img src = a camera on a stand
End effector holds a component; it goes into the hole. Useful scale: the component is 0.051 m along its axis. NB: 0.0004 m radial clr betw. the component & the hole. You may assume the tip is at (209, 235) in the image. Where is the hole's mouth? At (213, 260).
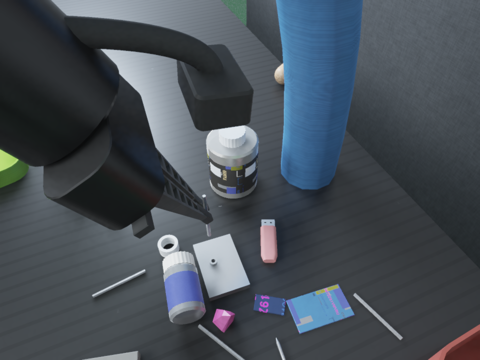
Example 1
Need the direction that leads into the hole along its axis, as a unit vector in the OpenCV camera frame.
[0.00, 0.67, 0.74]

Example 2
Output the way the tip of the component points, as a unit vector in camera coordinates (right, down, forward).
[0.02, 0.72, 0.70]

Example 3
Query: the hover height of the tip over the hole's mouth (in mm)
37.9 mm

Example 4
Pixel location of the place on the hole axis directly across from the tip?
(210, 239)

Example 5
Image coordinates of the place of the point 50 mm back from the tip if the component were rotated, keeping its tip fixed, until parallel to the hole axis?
(205, 200)

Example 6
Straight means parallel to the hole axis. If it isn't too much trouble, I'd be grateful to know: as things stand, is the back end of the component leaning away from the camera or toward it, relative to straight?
Away

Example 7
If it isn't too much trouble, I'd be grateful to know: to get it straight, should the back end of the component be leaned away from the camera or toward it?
Toward

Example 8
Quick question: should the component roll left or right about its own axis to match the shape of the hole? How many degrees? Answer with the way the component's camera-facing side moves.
Can't tell exactly from this view: somewhere between 58° left and 16° right. I'd look again from closer, or from another side.

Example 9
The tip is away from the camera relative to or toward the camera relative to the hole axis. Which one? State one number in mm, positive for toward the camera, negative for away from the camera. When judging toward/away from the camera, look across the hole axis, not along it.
-4.3

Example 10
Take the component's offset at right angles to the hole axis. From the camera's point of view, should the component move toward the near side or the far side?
Toward the near side.

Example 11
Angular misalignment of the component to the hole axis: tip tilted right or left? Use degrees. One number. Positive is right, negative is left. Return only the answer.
0
